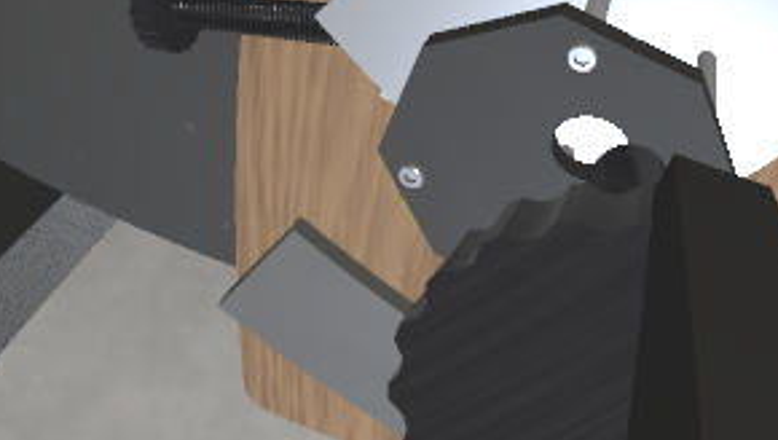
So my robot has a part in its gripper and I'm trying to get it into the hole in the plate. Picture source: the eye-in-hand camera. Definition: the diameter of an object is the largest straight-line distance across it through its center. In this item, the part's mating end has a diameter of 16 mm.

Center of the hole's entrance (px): (590, 149)
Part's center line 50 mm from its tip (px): (619, 267)
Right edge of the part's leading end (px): (666, 187)
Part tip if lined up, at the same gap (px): (584, 175)
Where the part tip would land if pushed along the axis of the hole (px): (633, 155)

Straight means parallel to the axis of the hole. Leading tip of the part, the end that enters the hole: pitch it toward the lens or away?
Toward the lens

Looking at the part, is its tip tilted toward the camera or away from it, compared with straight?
away

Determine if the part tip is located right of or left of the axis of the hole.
Right
